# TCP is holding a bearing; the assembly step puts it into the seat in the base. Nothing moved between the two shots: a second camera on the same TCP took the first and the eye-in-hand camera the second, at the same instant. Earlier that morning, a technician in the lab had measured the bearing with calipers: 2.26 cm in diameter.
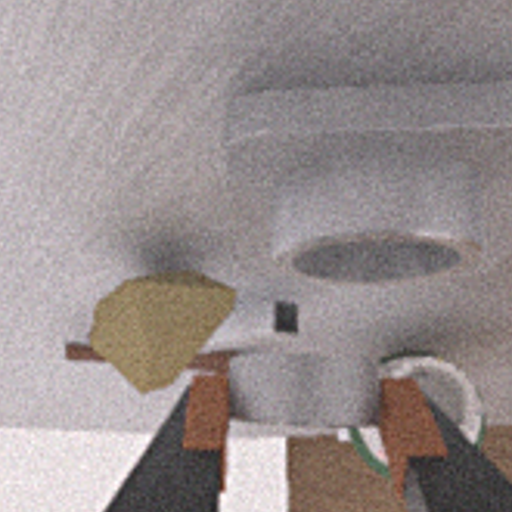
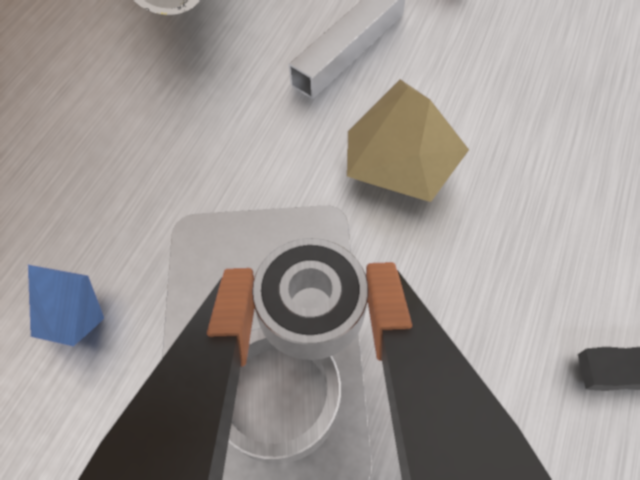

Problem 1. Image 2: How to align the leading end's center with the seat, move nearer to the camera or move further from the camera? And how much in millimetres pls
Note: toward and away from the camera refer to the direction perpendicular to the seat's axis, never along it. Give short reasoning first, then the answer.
Image 2: leading end at [311, 306], seat at [274, 387]
Image 1: leading end at [304, 362], seat at [373, 263]
Let g be the gap along the axis, d the offset away from image 2's camera, and s the offset to the right in image 2
s ≈ 11.4 mm
In image 2 it looks 11.7 mm out along the axis: 0.24 g + 0.95 d - 0.19 s = 11.7
In image 1 it looks 14.8 mm out along the axis: 0.97 g + 0.25 d + 0.01 s = 14.8
Solving: g = 12.2 mm, d = 11.5 mm
=> 11.5 mm nearer

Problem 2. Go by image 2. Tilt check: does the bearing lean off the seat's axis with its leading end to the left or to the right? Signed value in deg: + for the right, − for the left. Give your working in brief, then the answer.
Leading end at [311, 306]
10 mm back along its center line: [310, 286]
If it were straight, that would be at [309, 288]
The difference has a component of 1.6 px to the right
At about 5.2 px/mm, that's 1.6 / 5.2 = 0.3 mm
Its back end leans asin(0.3 / 10) = 2° that way, so its leading end points to the left
=> -2

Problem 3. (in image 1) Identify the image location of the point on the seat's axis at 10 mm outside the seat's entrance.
[376, 334]

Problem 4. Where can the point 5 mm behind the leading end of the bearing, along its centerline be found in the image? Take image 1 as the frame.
[303, 394]

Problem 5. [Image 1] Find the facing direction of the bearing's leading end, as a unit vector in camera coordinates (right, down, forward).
[0.05, -0.98, 0.19]

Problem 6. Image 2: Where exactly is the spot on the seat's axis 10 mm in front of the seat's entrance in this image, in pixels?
[269, 376]

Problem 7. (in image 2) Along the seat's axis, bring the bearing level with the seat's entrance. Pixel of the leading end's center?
[313, 326]

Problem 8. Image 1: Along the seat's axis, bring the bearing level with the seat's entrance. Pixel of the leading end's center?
[303, 284]
